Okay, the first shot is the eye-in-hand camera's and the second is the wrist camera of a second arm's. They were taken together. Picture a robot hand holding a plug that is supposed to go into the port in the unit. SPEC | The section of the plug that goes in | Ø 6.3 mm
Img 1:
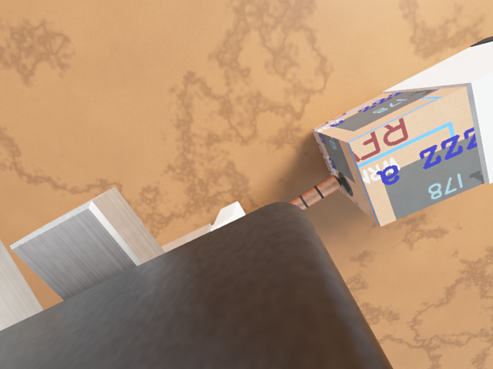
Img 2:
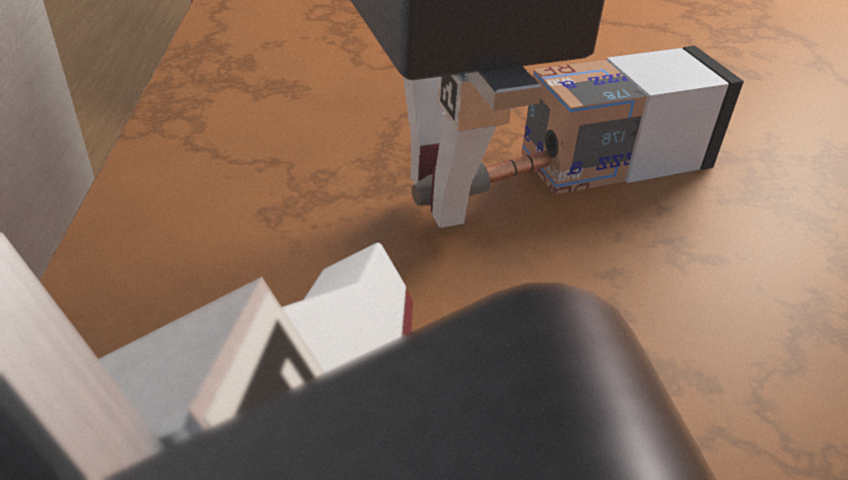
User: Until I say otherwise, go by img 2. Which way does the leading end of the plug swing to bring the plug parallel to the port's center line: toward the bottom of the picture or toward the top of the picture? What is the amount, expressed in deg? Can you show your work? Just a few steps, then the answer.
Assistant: Leading end at [548, 157]
50 mm back along its center line: [434, 190]
If it were straight, that would be at [427, 178]
The difference has a component of 12.5 px toward the bottom of the picture
At about 2.74 px/mm, that's 12.5 / 2.74 = 4.6 mm
Its tail end leans asin(4.6 / 50) = 5° that way, so its leading end points toward the top of the picture
Answer: Down, 5 degrees
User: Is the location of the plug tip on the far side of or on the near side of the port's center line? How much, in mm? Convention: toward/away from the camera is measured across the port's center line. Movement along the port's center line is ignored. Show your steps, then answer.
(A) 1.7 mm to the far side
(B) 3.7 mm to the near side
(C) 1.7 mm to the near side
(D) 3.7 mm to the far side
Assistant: Img 2: leading end at [548, 157], port at [551, 143]
Img 1: leading end at [338, 180], port at [345, 184]
Let g be the gap along the axis, d the offset away from img 2's camera, and s the offset downward in img 2
s ≈ 5.1 mm
In img 2 it looks 2.1 mm out along the axis: 0.89 g + 0.46 d = 2.1
In img 1 it looks -2.8 mm across the axis (down is positive): -0.99 d + 0.16 s = -2.8
Solving: g = 0.5 mm, d = 3.7 mm
Answer: D
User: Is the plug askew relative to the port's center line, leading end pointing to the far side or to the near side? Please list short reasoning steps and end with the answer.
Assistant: Leading end at [548, 157]
50 mm back along its center line: [434, 190]
If it were straight, that would be at [427, 178]
The difference has a component of 4.4 px to the near side
At about 0.83 px/mm, that's 4.4 / 0.83 = 5.3 mm
Its tail end leans asin(5.3 / 50) = 6° that way, so its leading end points to the far side
Answer: Far side
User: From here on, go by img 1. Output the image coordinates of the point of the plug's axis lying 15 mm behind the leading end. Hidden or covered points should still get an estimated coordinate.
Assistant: [307, 198]
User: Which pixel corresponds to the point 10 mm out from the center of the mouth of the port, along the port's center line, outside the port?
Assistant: [321, 194]
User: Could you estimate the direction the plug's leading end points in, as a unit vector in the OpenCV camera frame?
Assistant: [0.81, -0.55, -0.20]
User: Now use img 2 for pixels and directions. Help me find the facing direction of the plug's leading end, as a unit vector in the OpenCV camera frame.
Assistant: [0.88, -0.27, 0.38]
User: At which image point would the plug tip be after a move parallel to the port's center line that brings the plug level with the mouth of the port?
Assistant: [549, 157]
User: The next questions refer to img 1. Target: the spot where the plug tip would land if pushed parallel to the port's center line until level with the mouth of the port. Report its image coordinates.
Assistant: [339, 179]
